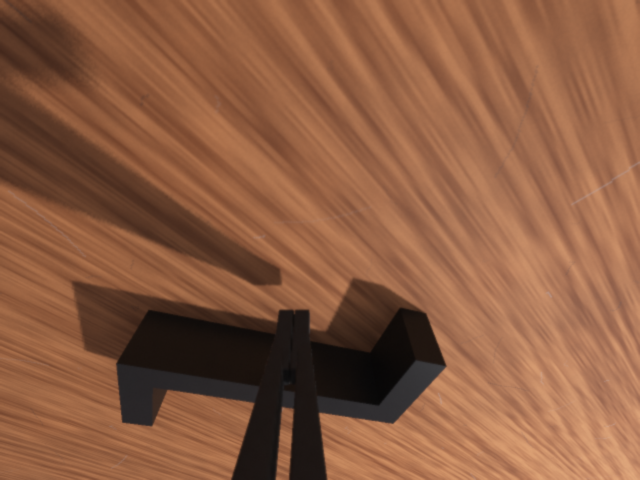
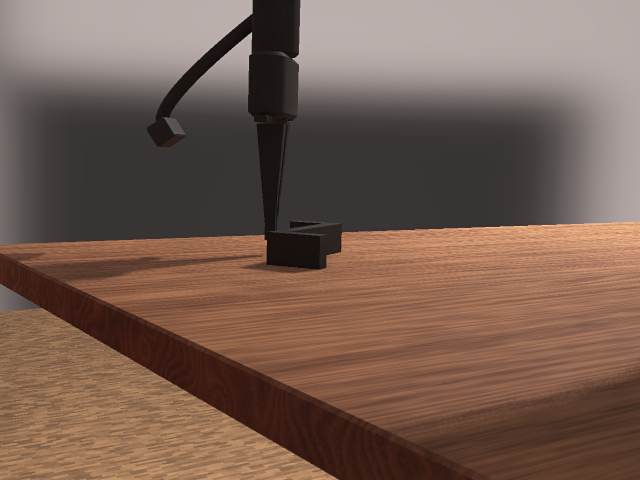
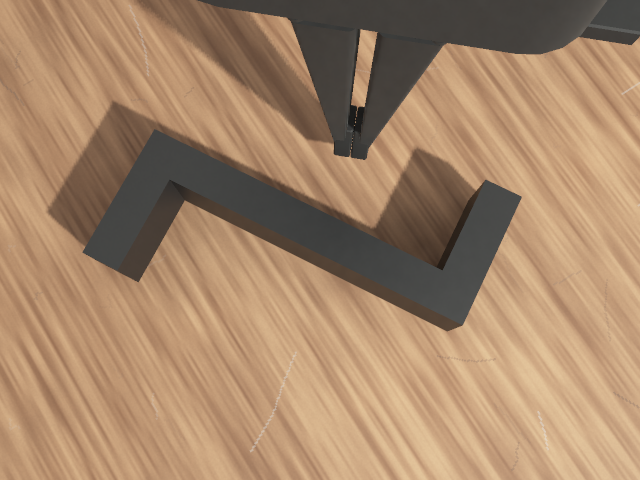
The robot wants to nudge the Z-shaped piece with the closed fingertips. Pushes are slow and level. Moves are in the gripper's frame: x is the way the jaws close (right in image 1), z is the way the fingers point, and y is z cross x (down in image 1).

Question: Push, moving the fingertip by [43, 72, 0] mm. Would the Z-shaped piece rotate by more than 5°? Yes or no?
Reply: Yes

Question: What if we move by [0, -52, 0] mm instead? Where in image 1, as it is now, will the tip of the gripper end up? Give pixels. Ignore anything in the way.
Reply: [288, 217]

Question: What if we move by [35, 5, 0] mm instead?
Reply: [371, 323]

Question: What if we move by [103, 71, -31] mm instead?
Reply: [501, 460]

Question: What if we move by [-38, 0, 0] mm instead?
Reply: [211, 317]
